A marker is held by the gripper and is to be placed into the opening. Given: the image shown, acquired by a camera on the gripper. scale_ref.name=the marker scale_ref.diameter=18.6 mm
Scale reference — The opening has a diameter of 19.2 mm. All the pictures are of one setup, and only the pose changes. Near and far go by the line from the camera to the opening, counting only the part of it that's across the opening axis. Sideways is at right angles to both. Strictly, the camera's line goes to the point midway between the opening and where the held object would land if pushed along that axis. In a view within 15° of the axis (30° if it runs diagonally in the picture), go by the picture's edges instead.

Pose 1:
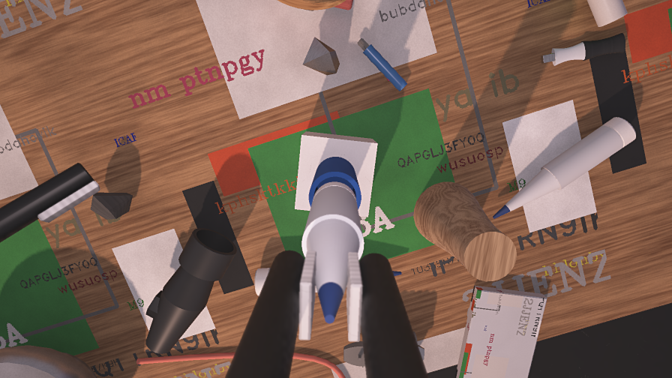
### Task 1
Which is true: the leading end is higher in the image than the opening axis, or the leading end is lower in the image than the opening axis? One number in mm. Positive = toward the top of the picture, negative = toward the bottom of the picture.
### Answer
0
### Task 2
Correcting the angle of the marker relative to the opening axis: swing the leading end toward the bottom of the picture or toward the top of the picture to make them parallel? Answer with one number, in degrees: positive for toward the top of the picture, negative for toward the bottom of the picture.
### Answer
0
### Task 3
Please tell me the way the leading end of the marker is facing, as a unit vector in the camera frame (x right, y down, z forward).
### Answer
[0.01, -0.19, 0.98]

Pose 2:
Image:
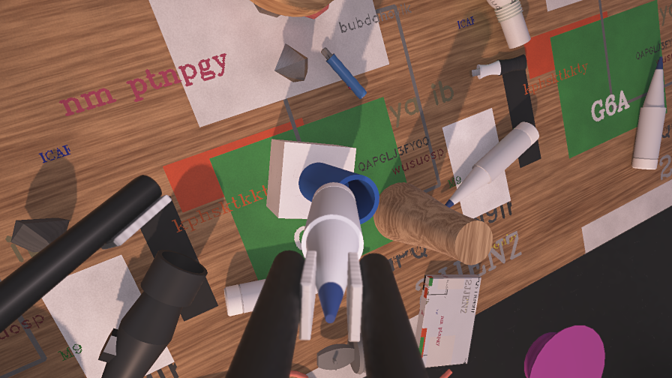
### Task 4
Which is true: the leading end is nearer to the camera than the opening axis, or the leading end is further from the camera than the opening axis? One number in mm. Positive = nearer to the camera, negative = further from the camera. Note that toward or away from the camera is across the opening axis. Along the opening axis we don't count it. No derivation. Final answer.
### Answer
14
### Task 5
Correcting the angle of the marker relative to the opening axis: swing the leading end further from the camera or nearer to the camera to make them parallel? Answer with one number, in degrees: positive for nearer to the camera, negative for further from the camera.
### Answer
17
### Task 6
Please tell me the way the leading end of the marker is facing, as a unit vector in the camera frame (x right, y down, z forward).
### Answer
[0.00, -0.19, 0.98]

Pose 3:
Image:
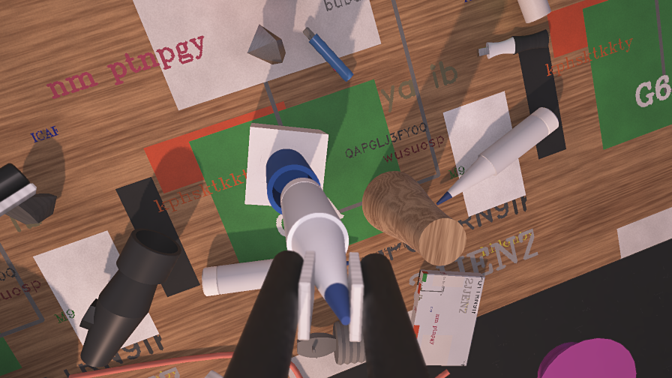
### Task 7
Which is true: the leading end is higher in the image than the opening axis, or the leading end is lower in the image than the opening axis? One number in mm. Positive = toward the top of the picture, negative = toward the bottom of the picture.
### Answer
-2
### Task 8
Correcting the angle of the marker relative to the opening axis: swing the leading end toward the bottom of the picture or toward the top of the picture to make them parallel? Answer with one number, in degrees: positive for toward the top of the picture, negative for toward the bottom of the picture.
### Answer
0
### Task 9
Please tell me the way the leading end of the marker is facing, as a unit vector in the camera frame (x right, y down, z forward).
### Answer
[-0.16, -0.22, 0.96]

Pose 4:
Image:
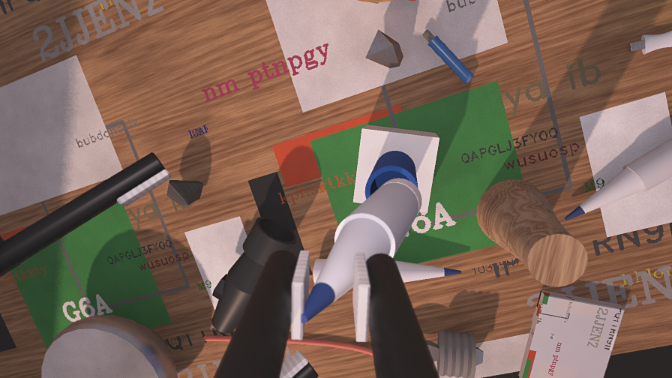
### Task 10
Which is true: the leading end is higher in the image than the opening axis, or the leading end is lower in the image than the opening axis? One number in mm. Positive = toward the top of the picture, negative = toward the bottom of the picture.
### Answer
0
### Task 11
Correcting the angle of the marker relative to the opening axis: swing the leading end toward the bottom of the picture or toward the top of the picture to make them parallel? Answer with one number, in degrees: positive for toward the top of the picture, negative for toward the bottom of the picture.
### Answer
-1
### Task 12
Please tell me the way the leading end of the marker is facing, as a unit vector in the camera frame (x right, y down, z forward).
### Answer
[0.33, -0.21, 0.92]
